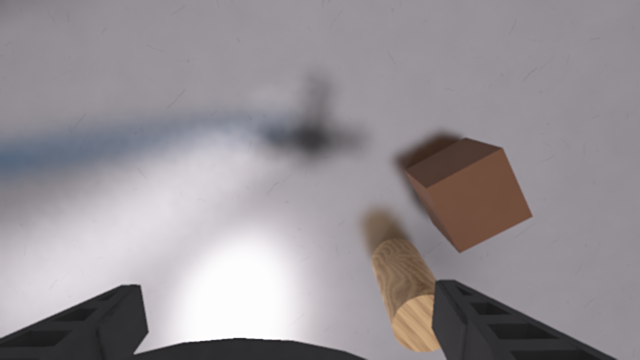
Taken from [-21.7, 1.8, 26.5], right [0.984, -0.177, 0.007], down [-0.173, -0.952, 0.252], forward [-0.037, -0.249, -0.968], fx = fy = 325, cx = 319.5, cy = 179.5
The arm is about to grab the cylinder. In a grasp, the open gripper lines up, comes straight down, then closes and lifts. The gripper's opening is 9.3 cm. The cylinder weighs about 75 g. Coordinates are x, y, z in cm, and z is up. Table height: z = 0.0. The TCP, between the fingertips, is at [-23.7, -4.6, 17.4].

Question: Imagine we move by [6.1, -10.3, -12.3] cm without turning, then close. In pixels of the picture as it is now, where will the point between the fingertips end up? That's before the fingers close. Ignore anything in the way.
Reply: [408, 308]

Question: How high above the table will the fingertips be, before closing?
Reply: 5.1 cm

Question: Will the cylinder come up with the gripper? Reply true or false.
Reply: true
